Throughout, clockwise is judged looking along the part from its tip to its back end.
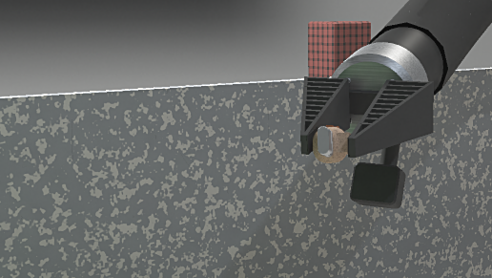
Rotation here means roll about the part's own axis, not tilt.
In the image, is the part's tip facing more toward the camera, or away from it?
Toward
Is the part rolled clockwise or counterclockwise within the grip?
Counterclockwise
